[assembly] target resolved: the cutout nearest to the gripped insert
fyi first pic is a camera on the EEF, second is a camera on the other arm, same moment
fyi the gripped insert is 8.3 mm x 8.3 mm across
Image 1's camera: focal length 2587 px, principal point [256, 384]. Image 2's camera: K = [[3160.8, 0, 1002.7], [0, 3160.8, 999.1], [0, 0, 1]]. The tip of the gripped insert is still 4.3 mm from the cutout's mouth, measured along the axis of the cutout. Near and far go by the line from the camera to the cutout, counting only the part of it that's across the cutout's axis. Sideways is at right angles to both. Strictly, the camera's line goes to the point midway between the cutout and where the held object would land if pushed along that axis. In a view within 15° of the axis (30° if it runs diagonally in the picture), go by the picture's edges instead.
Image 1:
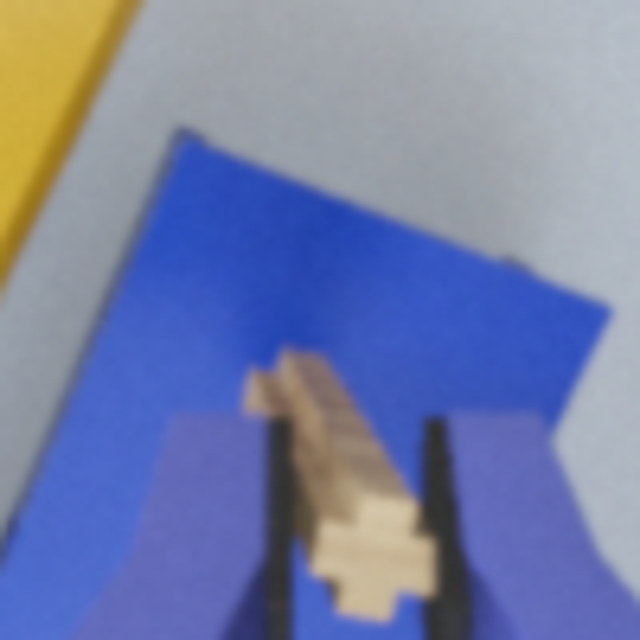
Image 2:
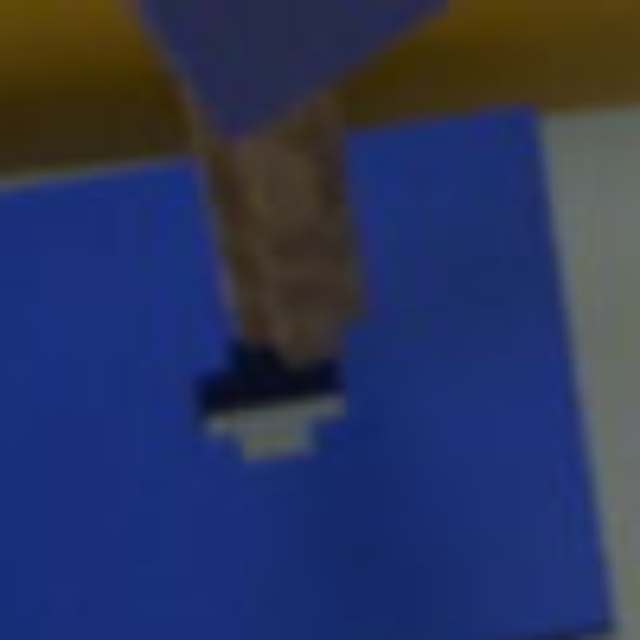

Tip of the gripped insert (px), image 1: [293, 398]
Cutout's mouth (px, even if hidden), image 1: [305, 426]
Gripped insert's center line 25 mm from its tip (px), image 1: [328, 466]
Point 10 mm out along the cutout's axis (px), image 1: [317, 466]
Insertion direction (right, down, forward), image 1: [-0.09, -0.32, 0.94]
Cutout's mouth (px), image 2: [268, 395]
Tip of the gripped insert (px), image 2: [298, 310]
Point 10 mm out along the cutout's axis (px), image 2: [231, 305]
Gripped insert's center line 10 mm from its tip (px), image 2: [280, 208]
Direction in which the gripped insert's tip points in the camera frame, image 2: [-0.09, 0.44, 0.90]
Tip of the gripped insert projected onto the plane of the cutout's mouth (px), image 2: [313, 348]
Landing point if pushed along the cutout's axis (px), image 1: [288, 382]
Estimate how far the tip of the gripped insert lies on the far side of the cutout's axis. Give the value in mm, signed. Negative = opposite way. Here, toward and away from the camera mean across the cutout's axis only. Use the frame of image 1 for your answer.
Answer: -4
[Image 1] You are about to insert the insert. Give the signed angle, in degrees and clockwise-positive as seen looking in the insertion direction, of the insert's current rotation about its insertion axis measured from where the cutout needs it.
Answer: -10°
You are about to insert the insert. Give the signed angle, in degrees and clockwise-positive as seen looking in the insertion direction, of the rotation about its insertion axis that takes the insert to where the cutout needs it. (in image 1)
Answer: +10°
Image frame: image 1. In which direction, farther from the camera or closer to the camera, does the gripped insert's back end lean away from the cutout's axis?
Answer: Closer
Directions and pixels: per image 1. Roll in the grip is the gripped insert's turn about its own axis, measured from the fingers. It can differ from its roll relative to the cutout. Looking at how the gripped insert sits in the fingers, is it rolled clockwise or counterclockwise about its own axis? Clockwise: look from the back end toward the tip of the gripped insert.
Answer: Clockwise
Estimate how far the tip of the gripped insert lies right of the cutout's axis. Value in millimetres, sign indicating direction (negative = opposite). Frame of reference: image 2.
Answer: 4
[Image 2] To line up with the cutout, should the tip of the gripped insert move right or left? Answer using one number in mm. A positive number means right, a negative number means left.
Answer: -4
